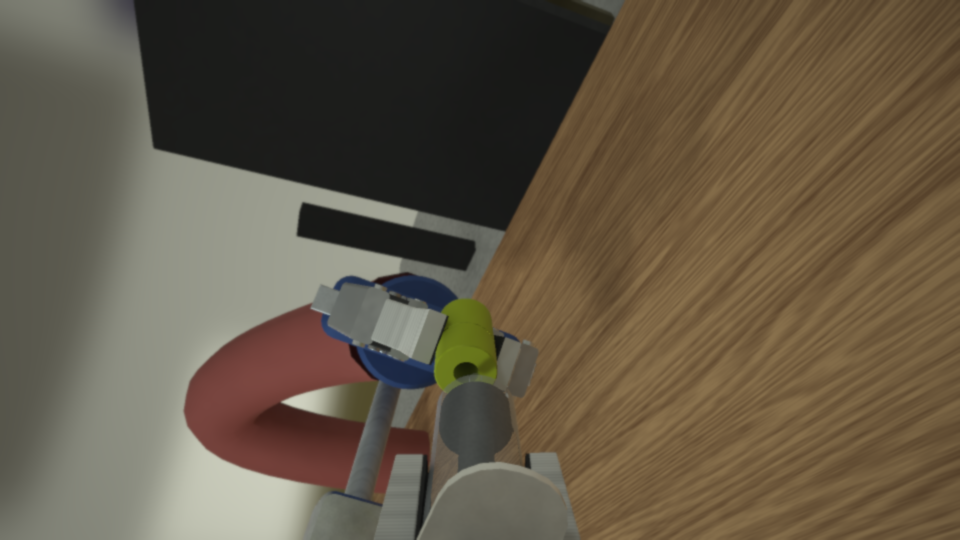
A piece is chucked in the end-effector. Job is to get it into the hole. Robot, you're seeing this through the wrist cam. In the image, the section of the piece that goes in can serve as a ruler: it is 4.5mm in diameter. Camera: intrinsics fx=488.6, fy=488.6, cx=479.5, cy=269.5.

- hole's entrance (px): (466, 372)
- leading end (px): (475, 378)
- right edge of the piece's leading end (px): (482, 378)
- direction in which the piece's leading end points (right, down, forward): [-0.01, -0.31, 0.95]
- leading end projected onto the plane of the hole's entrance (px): (475, 374)

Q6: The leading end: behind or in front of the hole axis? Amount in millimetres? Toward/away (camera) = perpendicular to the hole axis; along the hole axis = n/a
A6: behind, 0.8 mm

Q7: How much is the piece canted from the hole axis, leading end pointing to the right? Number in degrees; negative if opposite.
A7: 1

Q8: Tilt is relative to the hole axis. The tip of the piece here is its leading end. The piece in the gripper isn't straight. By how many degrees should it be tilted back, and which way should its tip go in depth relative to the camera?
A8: 5°, tip toward the camera

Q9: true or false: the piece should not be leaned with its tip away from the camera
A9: true
